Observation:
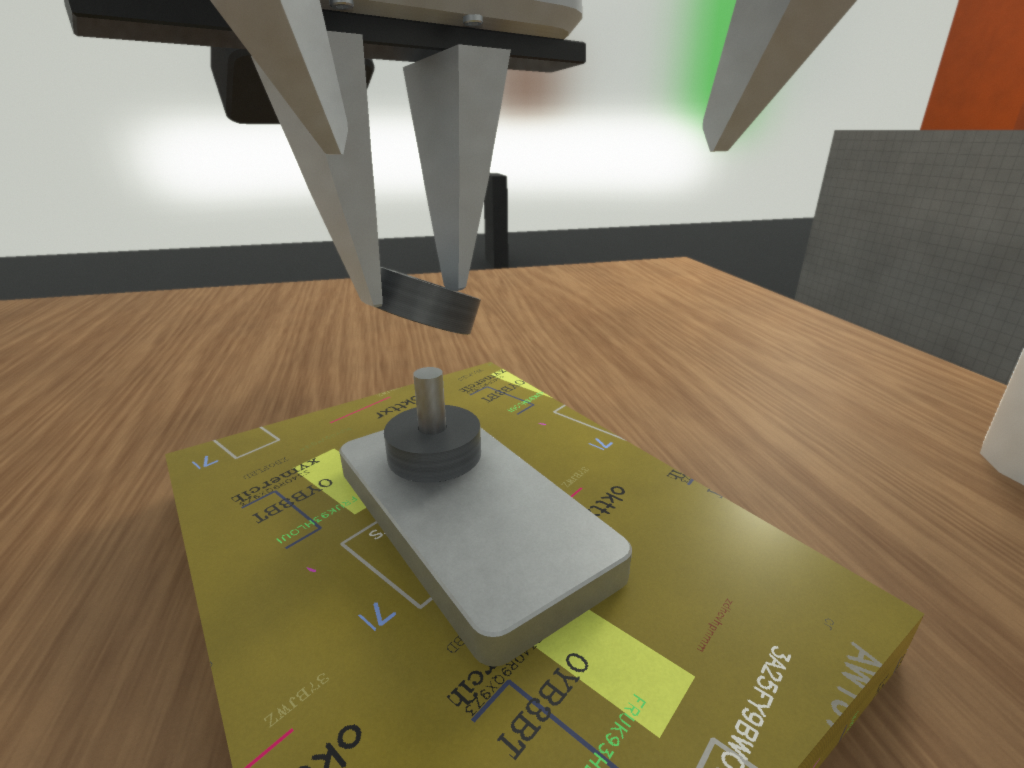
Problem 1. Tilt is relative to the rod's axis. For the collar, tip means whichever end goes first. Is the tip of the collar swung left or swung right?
It's swung left.
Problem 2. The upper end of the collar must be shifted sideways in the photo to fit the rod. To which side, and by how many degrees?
Left, 21°
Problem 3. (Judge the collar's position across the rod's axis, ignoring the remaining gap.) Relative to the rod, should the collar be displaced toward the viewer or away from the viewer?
Toward the viewer
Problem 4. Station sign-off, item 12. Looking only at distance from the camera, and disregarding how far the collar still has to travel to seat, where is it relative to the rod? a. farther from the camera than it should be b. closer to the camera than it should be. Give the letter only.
a
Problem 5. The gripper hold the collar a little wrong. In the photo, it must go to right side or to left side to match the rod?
Right side
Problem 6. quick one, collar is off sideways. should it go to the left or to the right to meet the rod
to the right
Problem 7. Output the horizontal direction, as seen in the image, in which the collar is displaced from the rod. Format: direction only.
left
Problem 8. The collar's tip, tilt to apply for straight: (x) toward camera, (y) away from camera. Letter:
y
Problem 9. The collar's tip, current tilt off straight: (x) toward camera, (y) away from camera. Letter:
x
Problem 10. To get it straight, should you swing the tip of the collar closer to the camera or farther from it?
farther
